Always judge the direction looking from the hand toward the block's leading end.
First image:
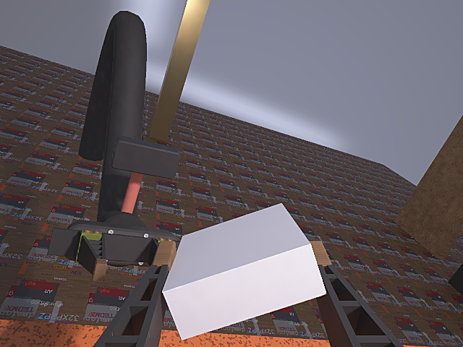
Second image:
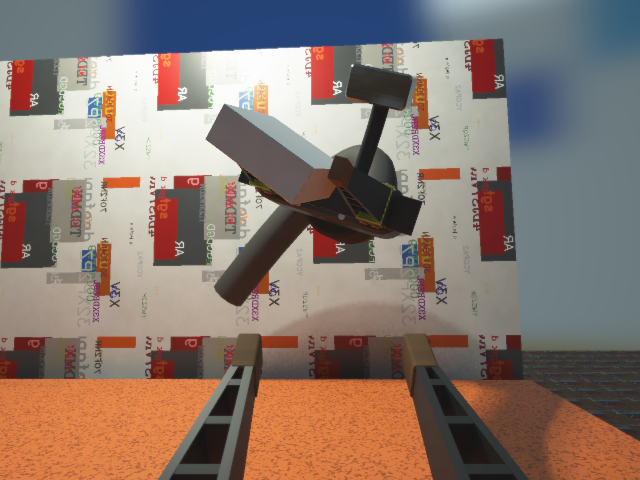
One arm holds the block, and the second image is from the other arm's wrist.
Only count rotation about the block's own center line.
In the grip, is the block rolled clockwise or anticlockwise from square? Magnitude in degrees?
Anticlockwise, 19°
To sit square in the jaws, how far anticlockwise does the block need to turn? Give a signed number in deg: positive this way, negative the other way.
-19
